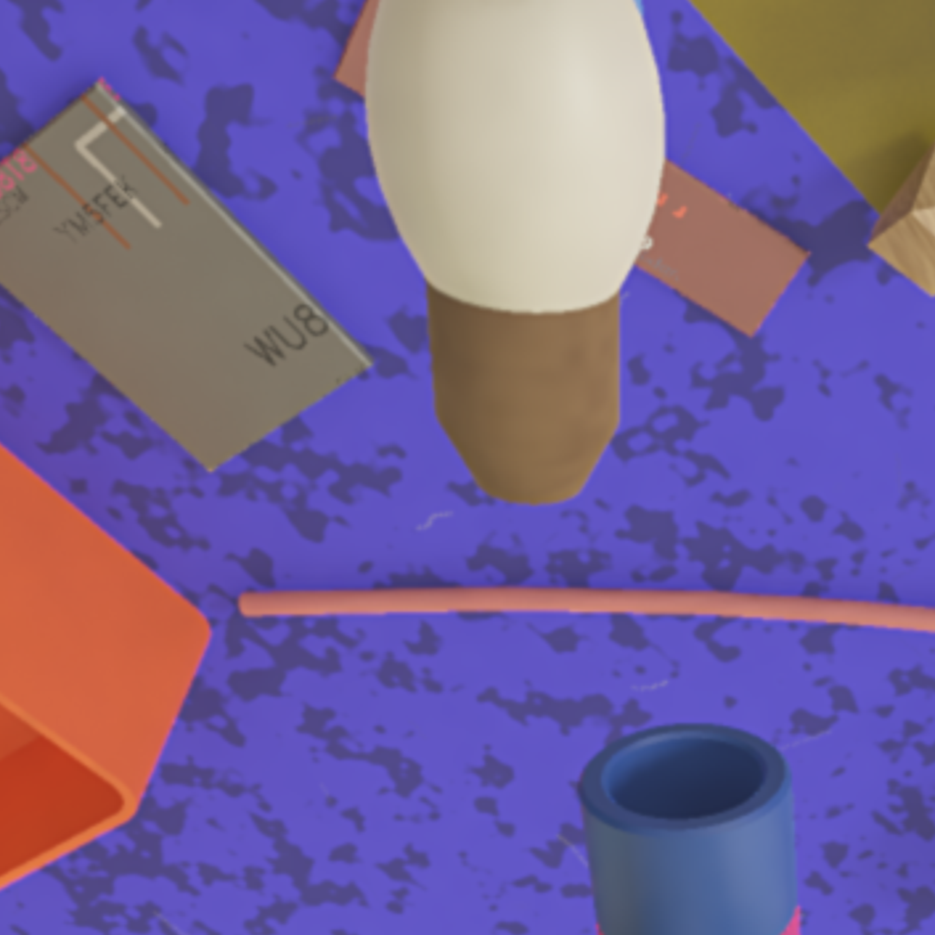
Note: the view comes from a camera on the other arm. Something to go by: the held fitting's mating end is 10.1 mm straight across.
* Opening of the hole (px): (684, 773)
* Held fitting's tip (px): (530, 480)
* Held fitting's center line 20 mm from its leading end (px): (517, 108)
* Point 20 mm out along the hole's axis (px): (658, 486)
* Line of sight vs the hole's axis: 58.1°
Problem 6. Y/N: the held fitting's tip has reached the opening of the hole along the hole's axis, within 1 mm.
No
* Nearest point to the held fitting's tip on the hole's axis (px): (656, 464)
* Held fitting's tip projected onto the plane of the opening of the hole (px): (574, 793)
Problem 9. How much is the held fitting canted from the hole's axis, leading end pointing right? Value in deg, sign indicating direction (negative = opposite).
-5.6
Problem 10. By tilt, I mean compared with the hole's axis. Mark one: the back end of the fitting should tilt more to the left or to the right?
left
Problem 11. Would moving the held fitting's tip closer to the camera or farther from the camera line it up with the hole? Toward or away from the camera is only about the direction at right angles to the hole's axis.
Farther
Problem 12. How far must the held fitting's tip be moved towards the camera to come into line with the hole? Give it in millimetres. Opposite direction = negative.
-1
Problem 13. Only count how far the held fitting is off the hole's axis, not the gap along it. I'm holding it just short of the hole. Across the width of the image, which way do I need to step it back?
To the right.
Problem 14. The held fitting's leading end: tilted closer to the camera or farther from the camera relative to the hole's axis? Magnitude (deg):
Farther, 4.1°
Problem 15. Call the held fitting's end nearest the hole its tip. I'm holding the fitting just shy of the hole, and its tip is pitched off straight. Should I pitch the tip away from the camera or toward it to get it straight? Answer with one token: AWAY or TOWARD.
TOWARD
